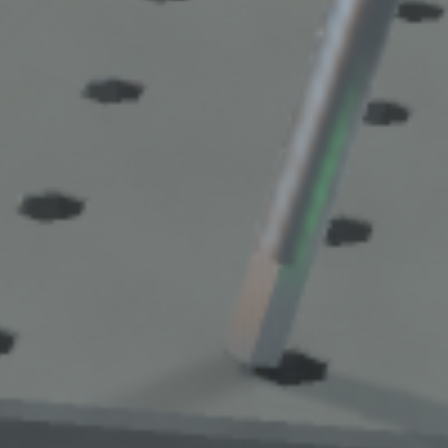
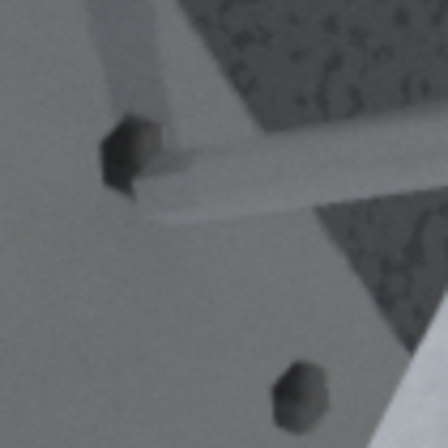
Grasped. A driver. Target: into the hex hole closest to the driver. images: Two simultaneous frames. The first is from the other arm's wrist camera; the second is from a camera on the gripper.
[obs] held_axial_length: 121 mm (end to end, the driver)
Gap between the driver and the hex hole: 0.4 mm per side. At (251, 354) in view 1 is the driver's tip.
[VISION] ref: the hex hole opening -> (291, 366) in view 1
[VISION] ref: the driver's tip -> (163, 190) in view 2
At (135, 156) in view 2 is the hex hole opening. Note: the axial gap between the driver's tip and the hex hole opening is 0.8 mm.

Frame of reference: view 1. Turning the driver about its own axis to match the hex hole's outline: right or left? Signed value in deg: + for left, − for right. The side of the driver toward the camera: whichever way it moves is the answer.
2

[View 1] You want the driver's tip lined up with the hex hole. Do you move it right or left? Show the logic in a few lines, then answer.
Leading end at (251, 354), hex hole at (291, 366)
Gap along the axis ≈ 0.8 mm
Pushed straight in, it lands at (251, 362)
Its miss has a component of 40.0 px left
Scale that way ≈ 11.86 px/mm
Offset = 40.0 / 11.86 = 3.4 mm
So: right

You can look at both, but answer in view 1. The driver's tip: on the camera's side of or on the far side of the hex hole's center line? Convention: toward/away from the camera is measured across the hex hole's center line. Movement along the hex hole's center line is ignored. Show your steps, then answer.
View 1: leading end at (251, 354), hex hole at (291, 366)
View 2: leading end at (163, 190), hex hole at (135, 156)
Let g be the gap along the axis, d the offset away from view 1's camera, and s the offset to the right in view 1
s ≈ -3.4 mm
In view 1 it looks 1.0 mm out along the axis: 0.89 g + 0.46 d = 1.0
In view 2 it looks 2.4 mm across the axis (down is positive): 0.83 d - 0.55 s = 2.4
Solving: g = 0.8 mm, d = 0.6 mm
So: far side

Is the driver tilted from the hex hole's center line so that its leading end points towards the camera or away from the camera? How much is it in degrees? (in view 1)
towards, 1°

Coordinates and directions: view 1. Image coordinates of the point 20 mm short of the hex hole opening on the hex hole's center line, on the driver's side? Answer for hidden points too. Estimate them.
(294, 150)

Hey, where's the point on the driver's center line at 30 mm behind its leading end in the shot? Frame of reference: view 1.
(353, 35)

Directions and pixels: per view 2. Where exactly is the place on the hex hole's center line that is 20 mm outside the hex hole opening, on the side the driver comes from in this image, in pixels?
(314, 173)

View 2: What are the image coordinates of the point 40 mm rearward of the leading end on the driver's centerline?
(438, 144)

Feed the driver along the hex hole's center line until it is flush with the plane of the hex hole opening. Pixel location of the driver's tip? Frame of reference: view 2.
(157, 190)

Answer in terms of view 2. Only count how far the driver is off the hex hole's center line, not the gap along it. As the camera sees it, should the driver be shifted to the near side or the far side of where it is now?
the near side

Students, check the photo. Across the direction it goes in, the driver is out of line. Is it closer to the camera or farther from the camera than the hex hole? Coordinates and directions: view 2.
Farther

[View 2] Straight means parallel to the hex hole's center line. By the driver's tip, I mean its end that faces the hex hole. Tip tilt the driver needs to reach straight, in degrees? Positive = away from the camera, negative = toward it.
-14°

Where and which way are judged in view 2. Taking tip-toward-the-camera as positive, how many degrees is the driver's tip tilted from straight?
-14 degrees
